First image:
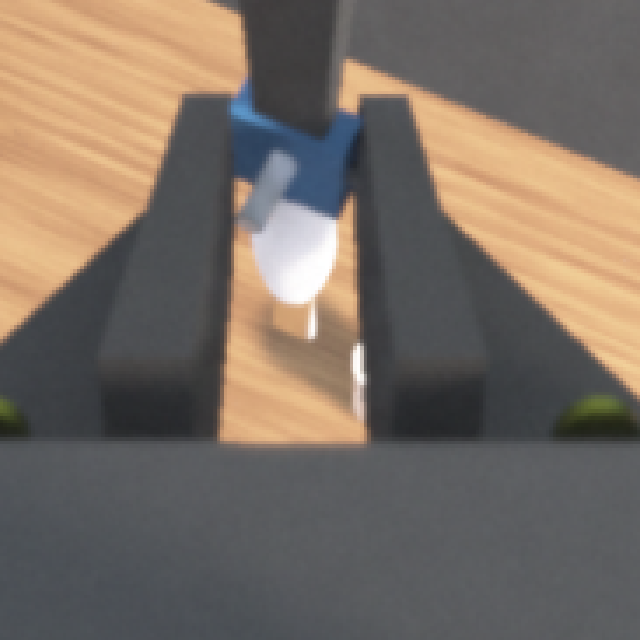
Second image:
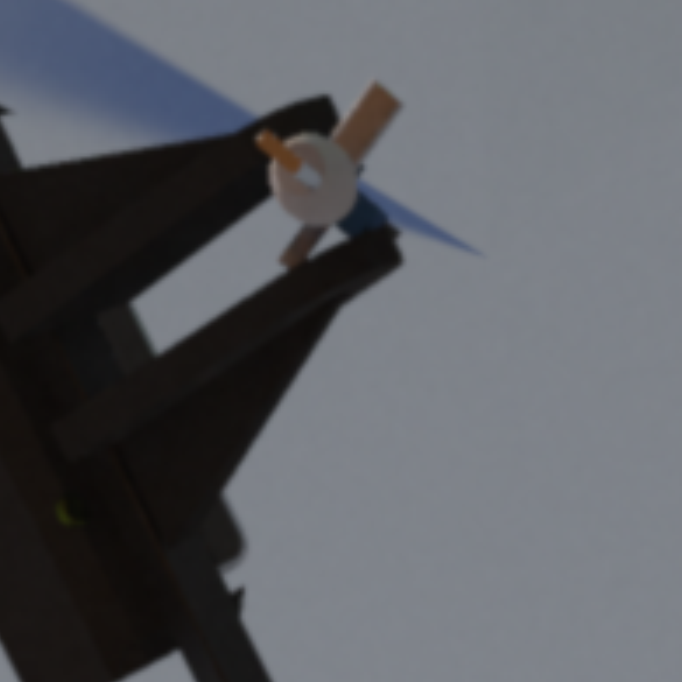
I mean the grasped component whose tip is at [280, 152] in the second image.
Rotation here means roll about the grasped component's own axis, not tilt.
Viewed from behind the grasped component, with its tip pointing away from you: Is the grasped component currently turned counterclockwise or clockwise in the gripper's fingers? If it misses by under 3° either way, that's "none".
clockwise
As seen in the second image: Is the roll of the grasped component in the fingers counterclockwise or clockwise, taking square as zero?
counterclockwise
